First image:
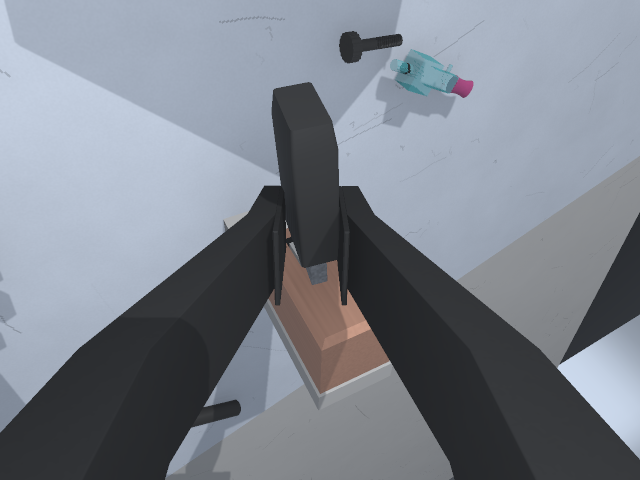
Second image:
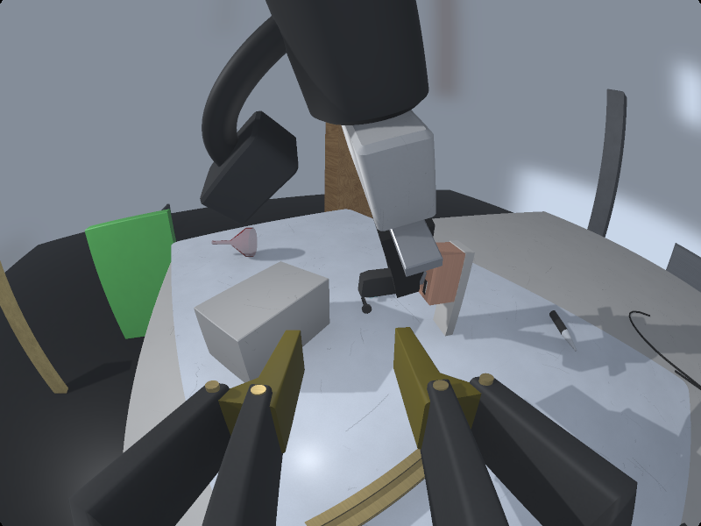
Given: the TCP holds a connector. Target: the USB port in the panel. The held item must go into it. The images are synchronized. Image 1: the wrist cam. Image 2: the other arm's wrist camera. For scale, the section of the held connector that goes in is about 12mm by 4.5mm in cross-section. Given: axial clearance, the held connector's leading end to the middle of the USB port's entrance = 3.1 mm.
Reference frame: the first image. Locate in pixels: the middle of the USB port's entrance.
(300, 250)
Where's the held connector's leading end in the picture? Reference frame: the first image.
(313, 267)
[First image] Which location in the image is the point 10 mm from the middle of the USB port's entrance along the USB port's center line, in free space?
(300, 226)
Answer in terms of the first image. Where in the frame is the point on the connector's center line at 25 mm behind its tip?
(308, 202)
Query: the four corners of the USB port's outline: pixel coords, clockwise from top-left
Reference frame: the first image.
(284, 239), (299, 233), (318, 261), (302, 267)
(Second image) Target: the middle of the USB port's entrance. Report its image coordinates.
(425, 287)
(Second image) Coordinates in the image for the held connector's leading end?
(423, 276)
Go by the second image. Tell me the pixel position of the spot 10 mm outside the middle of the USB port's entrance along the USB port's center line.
(413, 288)
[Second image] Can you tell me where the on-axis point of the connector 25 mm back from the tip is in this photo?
(395, 280)
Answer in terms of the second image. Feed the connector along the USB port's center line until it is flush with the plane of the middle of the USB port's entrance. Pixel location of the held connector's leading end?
(427, 276)
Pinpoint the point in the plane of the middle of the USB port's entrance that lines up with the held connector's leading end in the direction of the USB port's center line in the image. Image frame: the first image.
(313, 274)
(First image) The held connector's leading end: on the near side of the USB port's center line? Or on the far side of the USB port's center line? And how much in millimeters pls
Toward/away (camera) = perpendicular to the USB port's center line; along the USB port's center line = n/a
9.3 mm to the near side
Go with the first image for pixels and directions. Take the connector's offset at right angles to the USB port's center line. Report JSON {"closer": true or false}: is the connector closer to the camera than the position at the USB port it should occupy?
{"closer": true}
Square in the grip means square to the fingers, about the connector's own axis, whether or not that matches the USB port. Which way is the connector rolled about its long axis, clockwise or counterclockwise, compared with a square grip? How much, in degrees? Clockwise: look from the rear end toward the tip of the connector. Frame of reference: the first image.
16 deg counterclockwise
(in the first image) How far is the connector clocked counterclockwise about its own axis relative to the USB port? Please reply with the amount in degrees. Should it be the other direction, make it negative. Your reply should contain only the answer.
-11
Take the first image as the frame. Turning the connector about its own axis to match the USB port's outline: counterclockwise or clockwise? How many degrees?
11 deg counterclockwise
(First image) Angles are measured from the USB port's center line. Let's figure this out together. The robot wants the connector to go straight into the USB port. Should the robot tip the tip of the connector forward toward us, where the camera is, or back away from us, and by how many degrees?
Forward toward us, 2 degrees.
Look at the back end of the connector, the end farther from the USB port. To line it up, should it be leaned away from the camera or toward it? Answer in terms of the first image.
Away
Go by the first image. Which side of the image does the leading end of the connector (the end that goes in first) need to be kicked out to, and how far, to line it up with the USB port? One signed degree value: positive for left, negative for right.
3°
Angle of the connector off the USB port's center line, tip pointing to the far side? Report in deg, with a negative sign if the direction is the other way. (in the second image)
+3
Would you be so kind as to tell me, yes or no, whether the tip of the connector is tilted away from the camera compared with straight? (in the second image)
Yes
